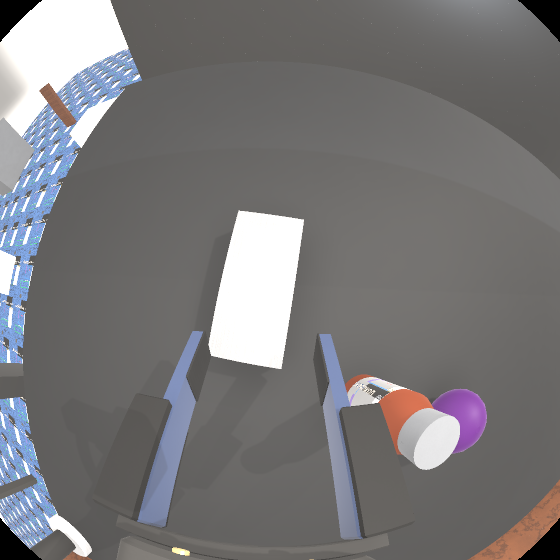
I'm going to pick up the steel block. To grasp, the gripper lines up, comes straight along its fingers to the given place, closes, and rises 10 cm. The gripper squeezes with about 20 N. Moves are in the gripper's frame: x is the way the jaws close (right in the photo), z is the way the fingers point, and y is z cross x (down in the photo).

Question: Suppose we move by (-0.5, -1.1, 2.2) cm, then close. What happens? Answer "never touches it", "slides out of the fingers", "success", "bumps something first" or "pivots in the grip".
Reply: never touches it

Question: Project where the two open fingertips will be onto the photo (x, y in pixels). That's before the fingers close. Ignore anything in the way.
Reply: (207, 309) and (305, 311)

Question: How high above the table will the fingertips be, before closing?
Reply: 4.1 cm
